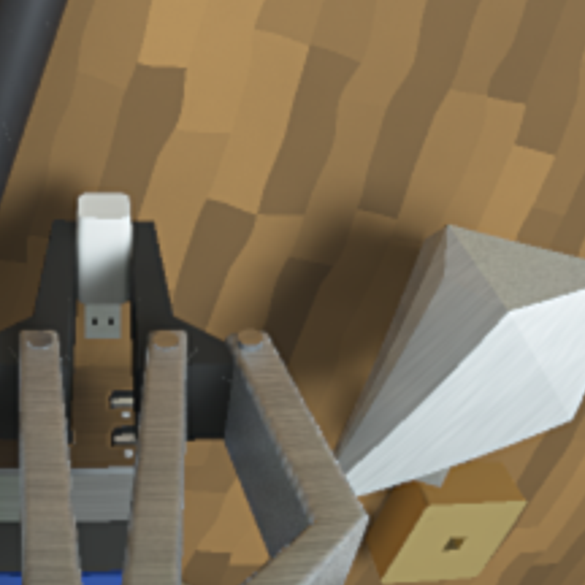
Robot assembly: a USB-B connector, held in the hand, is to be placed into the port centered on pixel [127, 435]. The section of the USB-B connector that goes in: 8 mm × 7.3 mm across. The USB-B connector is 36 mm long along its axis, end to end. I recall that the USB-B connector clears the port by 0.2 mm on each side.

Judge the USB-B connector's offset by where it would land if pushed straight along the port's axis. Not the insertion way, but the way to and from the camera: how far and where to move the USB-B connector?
7.4 mm closer to the camera
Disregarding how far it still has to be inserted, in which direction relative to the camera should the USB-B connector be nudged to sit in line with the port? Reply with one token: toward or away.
toward
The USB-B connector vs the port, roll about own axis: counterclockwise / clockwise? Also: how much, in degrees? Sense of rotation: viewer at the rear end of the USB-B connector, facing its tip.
Hard to tell from this view: somewhere between 7° clockwise and 23° counterclockwise. A closer look or another angle would help.
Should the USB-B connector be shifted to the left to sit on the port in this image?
No
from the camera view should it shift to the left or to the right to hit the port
to the right
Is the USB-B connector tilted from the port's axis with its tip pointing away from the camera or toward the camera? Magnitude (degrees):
6° away
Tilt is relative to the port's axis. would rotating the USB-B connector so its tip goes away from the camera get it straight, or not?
no
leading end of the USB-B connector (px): (102, 329)
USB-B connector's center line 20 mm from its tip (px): (103, 263)
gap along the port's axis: 28.4 mm
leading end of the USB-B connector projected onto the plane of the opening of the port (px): (104, 417)
